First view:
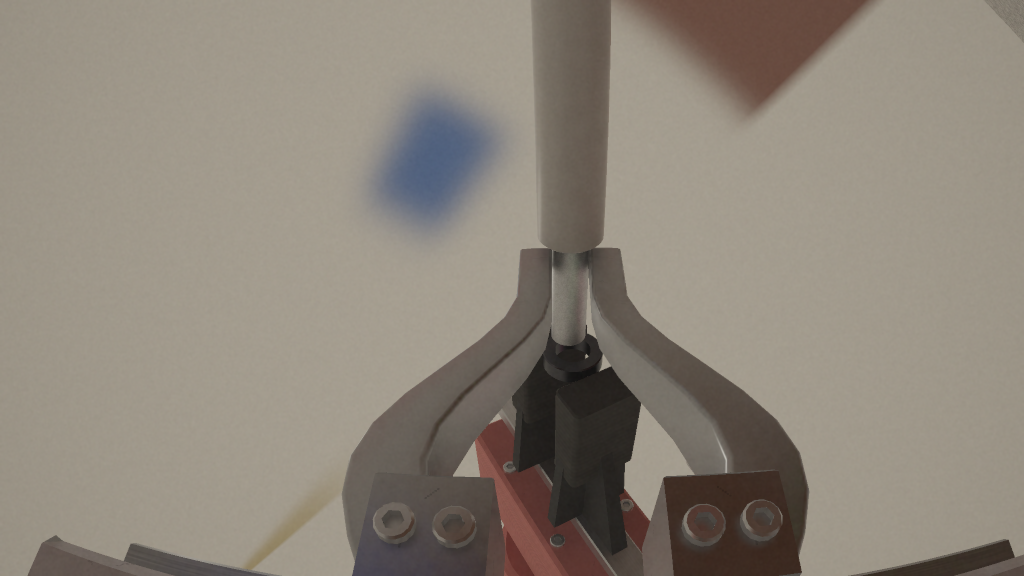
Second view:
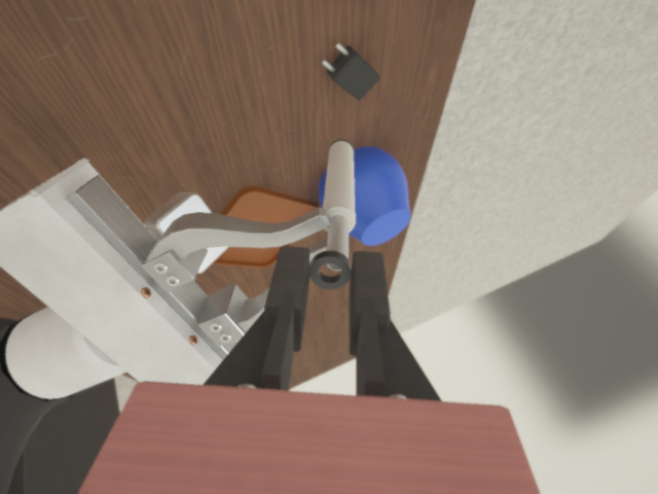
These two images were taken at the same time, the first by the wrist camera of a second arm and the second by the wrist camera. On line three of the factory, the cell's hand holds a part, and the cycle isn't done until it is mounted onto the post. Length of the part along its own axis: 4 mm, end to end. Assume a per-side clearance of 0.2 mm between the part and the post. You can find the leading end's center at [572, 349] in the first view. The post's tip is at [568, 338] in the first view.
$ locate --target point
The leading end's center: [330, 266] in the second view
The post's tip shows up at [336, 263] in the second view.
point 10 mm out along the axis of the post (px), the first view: [567, 365]
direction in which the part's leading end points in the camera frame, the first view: [-0.04, -0.80, -0.60]
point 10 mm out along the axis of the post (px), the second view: [336, 280]
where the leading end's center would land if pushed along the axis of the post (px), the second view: [330, 263]
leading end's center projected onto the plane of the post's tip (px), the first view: [573, 343]

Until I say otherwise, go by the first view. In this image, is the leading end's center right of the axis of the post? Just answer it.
yes

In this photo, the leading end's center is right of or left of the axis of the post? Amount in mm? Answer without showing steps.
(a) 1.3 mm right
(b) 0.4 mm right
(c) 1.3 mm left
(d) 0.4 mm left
a

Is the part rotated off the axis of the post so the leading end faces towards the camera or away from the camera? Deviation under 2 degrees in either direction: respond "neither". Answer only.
neither

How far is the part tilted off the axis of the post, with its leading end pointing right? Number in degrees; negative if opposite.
0

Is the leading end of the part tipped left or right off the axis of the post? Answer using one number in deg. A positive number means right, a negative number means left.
0

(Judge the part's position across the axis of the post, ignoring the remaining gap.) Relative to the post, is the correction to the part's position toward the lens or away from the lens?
Away from the lens
